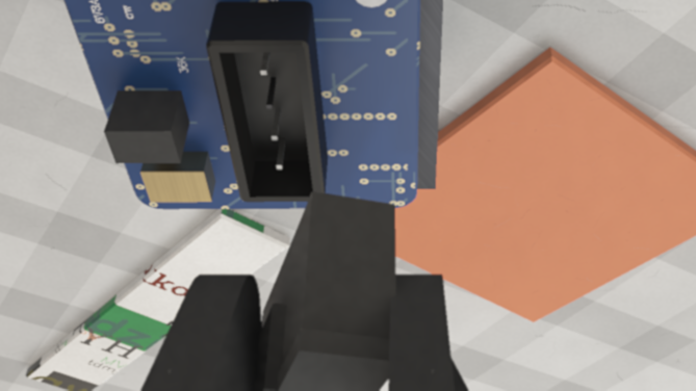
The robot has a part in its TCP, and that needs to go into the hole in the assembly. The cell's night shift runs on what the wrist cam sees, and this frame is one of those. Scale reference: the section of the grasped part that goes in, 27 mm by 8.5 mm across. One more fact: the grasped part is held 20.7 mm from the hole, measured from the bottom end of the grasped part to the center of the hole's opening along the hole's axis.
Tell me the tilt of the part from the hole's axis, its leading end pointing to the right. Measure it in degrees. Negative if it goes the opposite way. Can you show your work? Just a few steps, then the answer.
Leading end at [323, 260]
10 mm back along its center line: [318, 347]
If it were straight, that would be at [316, 343]
The difference has a component of 2.0 px to the right
At about 9.79 px/mm, that's 2.0 / 9.79 = 0.2 mm
Its back end leans asin(0.2 / 10) = 1° that way, so its leading end points to the left
Answer: -1
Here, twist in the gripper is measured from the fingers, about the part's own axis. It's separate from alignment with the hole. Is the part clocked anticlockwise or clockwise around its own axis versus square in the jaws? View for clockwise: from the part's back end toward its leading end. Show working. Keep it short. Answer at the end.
Across its leading end, its midline runs from [285, 255] to [360, 265]
Square in the fingers, that would run from [284, 260] to [361, 259]
So it's rolled about 17° clockwise
Answer: clockwise
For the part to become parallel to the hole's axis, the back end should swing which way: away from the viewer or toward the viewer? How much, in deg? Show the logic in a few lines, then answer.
If it were straight, the part would be seen about 57° from end-on
It's seen about 61° from end-on
Its back end leans 61 - 57 = 4° away from the viewer, so its leading end points toward the viewer
Answer: 4° toward
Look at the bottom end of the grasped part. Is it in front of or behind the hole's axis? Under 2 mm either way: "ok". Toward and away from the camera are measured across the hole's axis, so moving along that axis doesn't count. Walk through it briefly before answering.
Leading end at [323, 260], hole at [270, 131]
Gap along the axis ≈ 20.7 mm
Pushed straight in, it lands at [333, 123]
Its miss has a component of 14.6 px toward the viewer
Scale that way ≈ 5.23 px/mm
Offset = 14.6 / 5.23 = 2.8 mm
Answer: in front
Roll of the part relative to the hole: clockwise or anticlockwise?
clockwise
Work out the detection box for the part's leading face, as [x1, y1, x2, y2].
[263, 189, 395, 316]
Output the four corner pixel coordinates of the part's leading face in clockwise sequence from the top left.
[312, 189], [395, 202], [331, 316], [263, 308]
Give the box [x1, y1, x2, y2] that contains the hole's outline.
[218, 52, 313, 197]
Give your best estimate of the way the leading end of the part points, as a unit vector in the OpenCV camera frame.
[-0.01, -0.76, 0.64]
